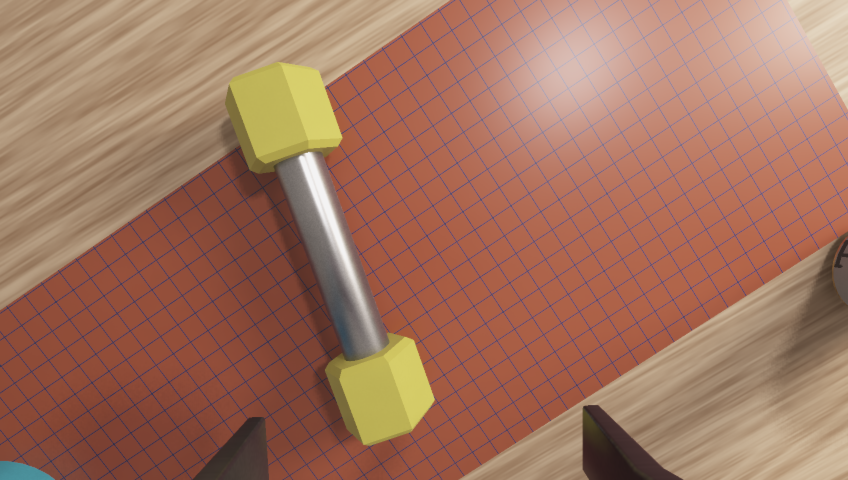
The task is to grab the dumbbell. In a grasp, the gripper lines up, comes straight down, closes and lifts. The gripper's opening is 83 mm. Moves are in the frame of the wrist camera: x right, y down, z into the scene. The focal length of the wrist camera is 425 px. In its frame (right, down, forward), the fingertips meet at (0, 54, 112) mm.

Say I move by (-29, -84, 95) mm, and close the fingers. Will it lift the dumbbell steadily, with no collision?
No
